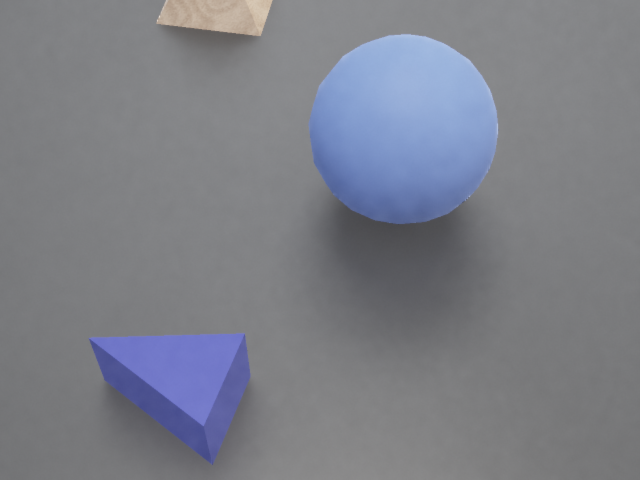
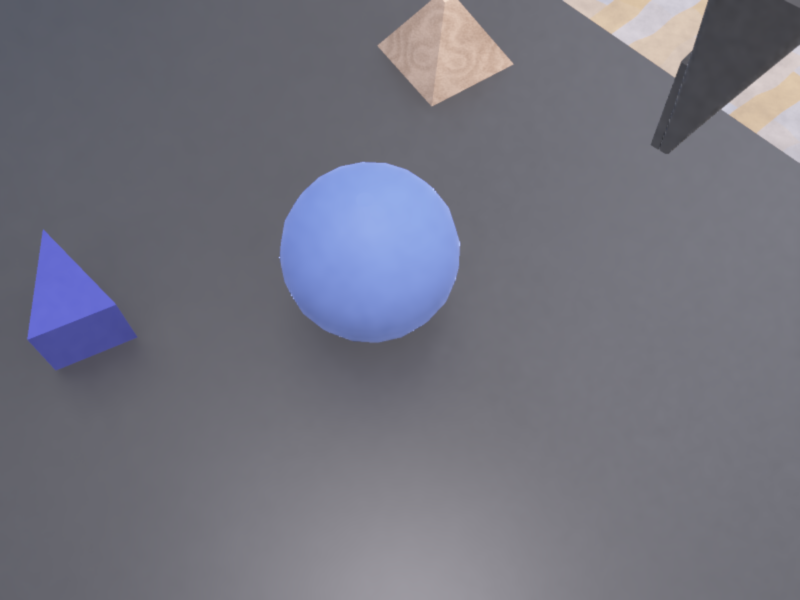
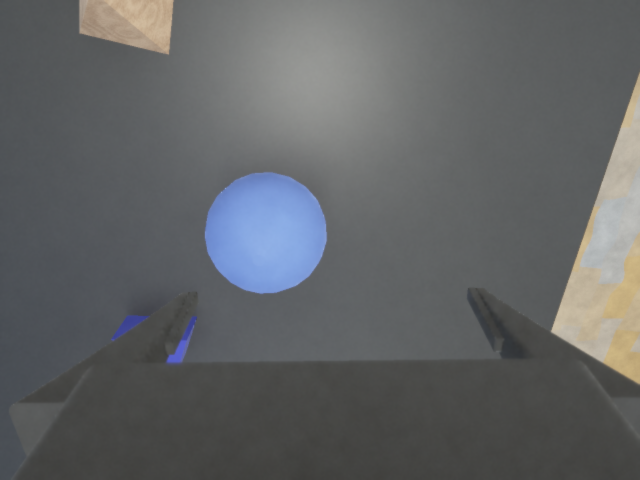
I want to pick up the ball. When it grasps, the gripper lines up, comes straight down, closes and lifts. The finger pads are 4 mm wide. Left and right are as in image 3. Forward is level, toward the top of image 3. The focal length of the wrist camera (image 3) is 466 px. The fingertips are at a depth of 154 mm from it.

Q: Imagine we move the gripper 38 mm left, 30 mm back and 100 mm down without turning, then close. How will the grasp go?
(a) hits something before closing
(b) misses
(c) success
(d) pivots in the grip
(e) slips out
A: c

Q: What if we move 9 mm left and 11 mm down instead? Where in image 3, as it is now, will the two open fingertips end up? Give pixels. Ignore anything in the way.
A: (180, 279) and (431, 275)

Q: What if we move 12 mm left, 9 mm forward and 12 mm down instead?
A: (170, 256) and (426, 252)

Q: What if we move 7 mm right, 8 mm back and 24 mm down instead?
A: (233, 281) and (464, 278)

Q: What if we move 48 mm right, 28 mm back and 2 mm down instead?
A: (341, 360) and (590, 357)
